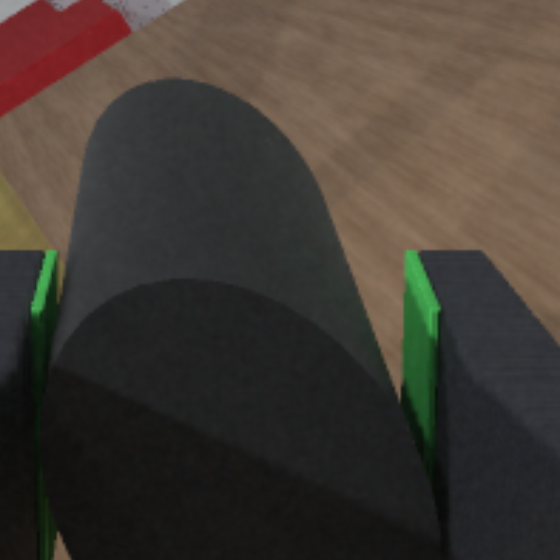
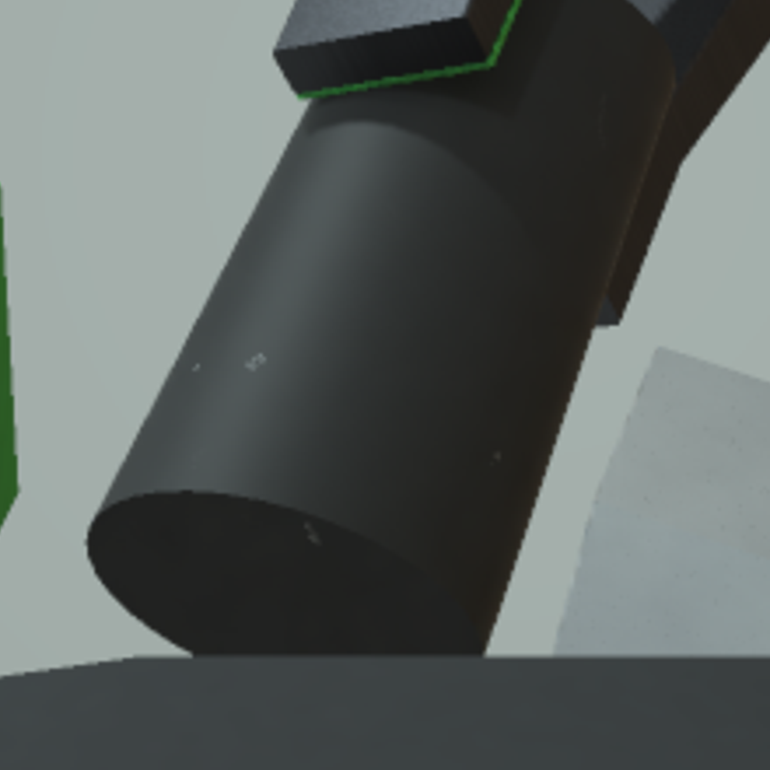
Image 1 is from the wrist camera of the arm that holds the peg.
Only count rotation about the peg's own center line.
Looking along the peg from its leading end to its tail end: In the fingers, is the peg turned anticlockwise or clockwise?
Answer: Clockwise
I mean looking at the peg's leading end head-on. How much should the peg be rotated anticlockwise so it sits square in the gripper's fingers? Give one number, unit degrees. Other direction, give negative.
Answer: 31
